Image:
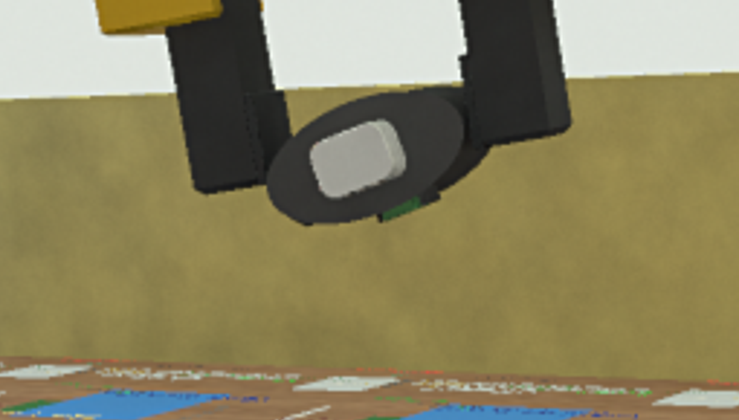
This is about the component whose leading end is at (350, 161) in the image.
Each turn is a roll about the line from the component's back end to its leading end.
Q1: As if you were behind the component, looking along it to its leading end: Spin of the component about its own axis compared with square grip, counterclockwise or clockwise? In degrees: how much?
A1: 12 degrees clockwise
